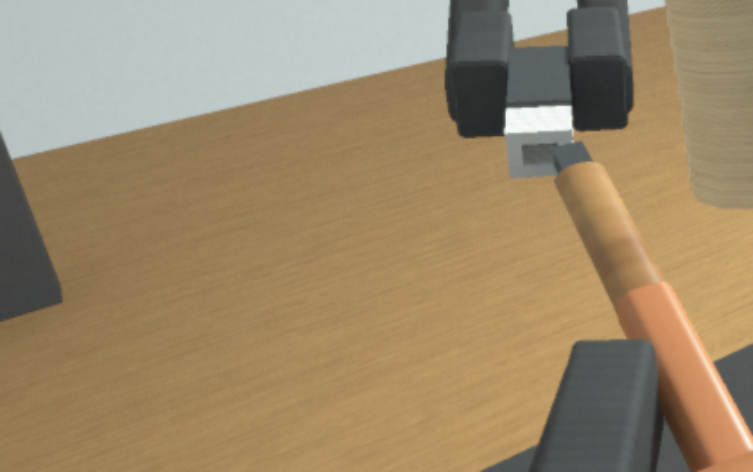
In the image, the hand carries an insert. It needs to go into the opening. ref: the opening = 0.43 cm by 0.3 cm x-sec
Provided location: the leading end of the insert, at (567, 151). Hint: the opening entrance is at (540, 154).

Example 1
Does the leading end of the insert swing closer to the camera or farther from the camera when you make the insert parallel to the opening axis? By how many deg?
Farther, 6°

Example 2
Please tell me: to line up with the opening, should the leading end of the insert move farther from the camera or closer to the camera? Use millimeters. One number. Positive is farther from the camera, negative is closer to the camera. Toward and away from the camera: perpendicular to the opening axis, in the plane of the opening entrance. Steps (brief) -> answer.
Leading end at (567, 151), opening at (540, 154)
Gap along the axis ≈ 1.2 mm
Pushed straight in, it lands at (566, 146)
Its miss has a component of 7.4 px closer to the camera
Scale that way ≈ 6.96 px/mm
Offset = 7.4 / 6.96 = 1.1 mm
=> 1.1

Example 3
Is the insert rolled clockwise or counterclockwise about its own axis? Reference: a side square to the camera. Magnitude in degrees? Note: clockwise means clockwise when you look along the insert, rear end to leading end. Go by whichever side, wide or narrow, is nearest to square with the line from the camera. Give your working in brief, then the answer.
Across its leading end, its midline runs from (551, 155) to (582, 148)
Square to the camera, that would run from (552, 158) to (581, 144)
So it's rolled about 18° clockwise
=> Clockwise, 18°

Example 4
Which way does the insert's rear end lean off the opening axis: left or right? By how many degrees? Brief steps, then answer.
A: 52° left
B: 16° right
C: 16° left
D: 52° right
Leading end at (567, 151)
30 mm back along its center line: (658, 330)
If it were straight, that would be at (573, 319)
The difference has a component of 85.8 px right
At about 10.32 px/mm, that's 85.8 / 10.32 = 8.3 mm
Its rear end leans asin(8.3 / 30) = 16° that way, so its leading end points left
=> B

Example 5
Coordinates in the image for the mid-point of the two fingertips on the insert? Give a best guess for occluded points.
(742, 381)

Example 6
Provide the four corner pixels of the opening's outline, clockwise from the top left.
(521, 144), (557, 142), (559, 163), (523, 165)

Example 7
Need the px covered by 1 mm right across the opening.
8.5

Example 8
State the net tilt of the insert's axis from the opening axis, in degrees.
17°
